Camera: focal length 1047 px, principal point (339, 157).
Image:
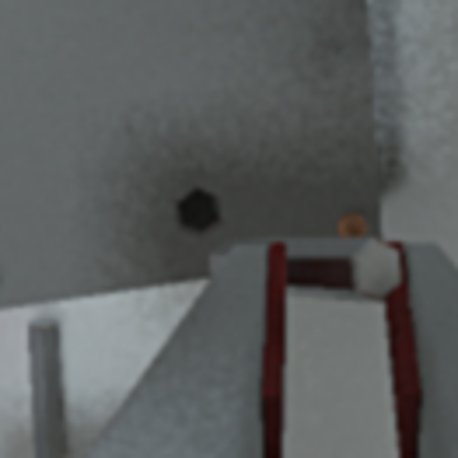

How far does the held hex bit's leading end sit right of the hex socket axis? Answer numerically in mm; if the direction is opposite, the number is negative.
-1

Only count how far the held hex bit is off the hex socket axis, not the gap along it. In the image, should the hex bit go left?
No

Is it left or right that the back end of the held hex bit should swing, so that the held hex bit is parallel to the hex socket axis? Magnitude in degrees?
17° left

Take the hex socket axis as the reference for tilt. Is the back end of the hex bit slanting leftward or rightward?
It slants rightward.

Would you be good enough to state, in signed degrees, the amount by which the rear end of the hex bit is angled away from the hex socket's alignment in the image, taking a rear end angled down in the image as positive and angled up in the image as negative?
-12°

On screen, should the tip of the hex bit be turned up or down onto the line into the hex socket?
up

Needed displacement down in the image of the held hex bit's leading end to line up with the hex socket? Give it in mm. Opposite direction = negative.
0

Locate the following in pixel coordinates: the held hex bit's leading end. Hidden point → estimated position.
(229, 265)

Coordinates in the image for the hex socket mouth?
(200, 211)

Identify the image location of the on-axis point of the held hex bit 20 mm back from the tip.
(307, 267)

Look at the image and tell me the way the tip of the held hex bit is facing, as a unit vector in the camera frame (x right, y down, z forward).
[-0.54, 0.07, 0.84]

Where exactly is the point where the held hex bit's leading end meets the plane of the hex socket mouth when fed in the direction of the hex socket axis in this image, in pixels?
(192, 212)
